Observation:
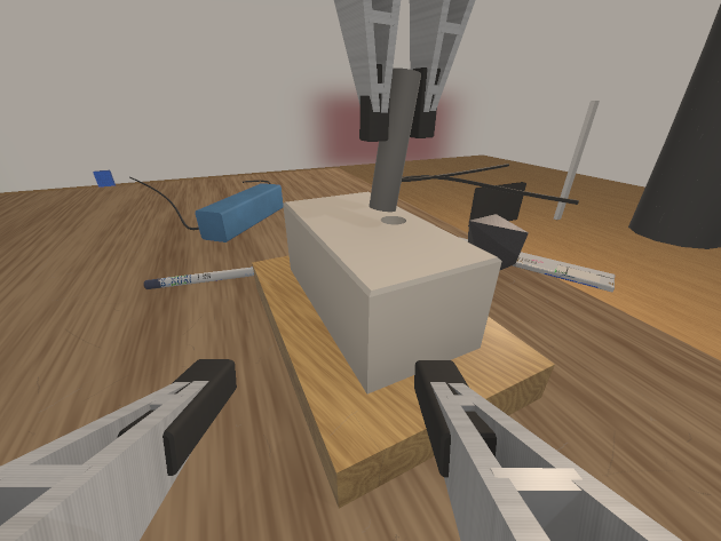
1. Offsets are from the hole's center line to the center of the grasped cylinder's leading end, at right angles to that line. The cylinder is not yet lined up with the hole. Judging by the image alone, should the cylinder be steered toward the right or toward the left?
Toward the right
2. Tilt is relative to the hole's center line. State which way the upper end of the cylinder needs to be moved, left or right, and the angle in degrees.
Left, 7 degrees
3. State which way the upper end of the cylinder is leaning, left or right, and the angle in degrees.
Right, 7 degrees
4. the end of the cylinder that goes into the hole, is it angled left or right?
left
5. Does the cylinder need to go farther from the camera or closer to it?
Farther from the camera, by 10 mm.
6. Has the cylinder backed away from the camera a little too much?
No
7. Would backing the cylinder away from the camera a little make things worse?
No
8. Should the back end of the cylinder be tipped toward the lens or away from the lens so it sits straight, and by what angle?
Toward the lens, 6°
